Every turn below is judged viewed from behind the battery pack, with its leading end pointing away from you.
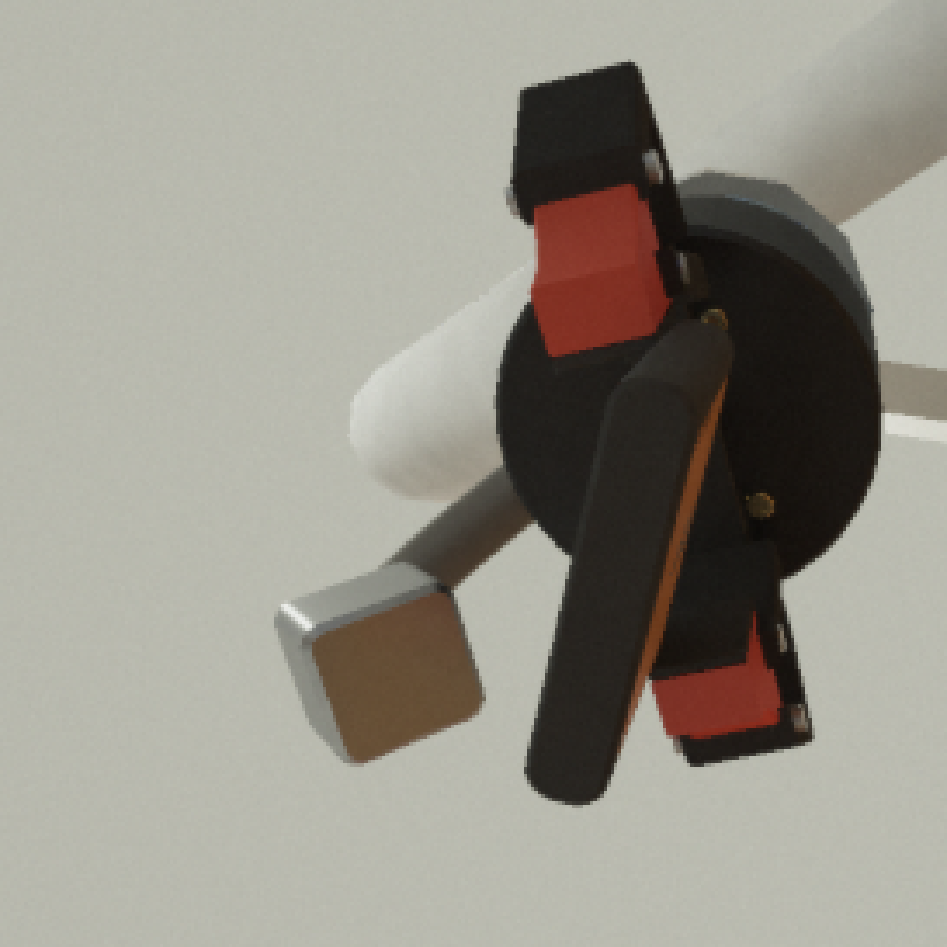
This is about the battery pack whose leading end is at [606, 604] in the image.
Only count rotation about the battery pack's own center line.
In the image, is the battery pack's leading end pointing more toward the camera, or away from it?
Toward
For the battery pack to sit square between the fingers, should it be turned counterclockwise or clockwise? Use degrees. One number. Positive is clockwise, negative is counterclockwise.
28
